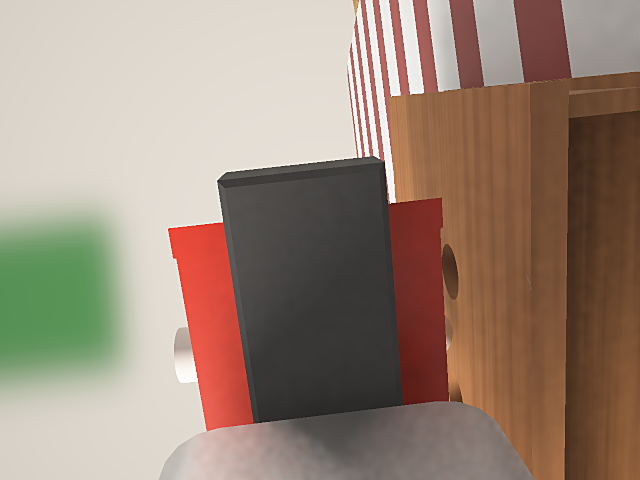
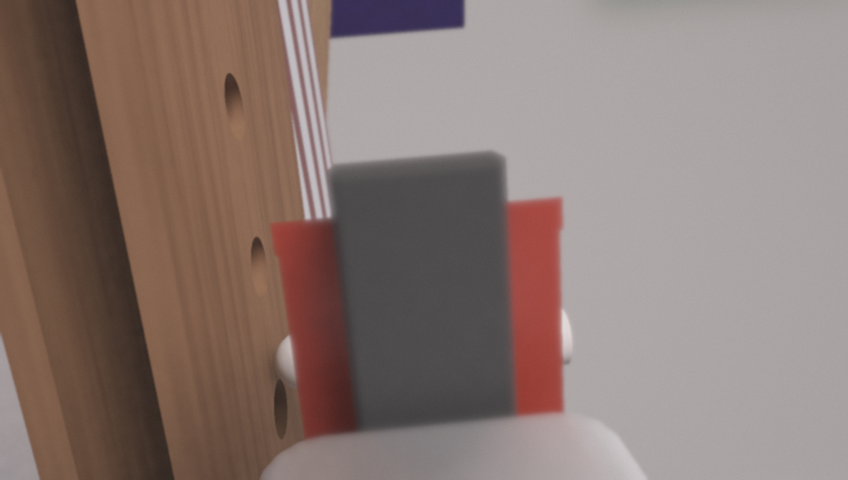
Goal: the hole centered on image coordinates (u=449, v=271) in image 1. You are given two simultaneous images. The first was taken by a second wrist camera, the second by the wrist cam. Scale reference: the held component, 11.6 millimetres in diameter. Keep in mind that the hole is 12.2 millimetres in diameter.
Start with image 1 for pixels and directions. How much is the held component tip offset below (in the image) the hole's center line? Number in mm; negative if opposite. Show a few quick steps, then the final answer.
Tip at [451, 330], hole at [449, 271]
Gap along the axis ≈ 1.2 mm
Pushed straight in, it lands at [457, 329]
Its miss has a component of 58.2 px down in the image
Scale that way ≈ 4.72 px/mm
Offset = 58.2 / 4.72 = 12.3 mm
Answer: 12.3
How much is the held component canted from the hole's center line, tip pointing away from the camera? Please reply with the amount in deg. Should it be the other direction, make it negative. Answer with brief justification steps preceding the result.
If it were straight, the held component would be seen about 76° from end-on
It's seen about 77° from end-on
Its rear end leans 77 - 76 = 1° away from the camera, so its tip points towards the camera
Answer: -1
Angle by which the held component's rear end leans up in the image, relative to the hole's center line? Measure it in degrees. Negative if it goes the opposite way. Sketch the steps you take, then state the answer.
Tip at [451, 330]
50 mm back along its center line: [218, 351]
If it were straight, that would be at [217, 358]
The difference has a component of 6.2 px up in the image
At about 4.79 px/mm, that's 6.2 / 4.79 = 1.3 mm
Its rear end leans asin(1.3 / 50) = 1° that way, so its tip points down in the image
Answer: 1
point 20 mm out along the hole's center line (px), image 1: [357, 282]
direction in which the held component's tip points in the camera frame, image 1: [1.00, -0.09, 0.00]
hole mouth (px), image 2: [280, 408]
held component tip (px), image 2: [275, 362]
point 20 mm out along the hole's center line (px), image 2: [376, 399]
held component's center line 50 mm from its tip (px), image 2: [524, 339]
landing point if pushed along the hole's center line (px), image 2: [269, 363]
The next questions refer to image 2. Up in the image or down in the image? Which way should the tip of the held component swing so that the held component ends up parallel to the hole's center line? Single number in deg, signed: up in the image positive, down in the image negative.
0
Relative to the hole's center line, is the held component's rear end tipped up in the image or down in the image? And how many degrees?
0 degrees
